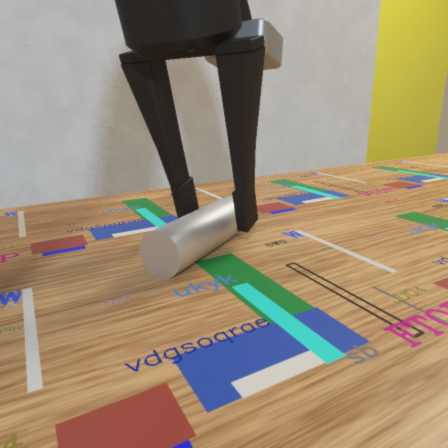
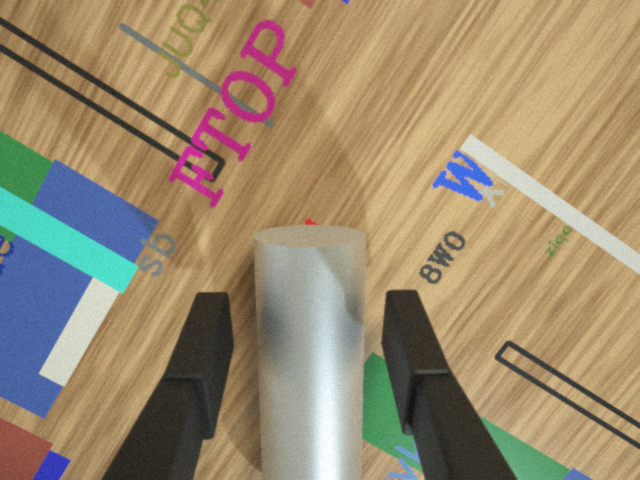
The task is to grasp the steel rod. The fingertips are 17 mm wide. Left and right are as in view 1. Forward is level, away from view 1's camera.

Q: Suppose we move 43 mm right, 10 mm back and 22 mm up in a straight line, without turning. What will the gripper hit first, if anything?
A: The steel rod
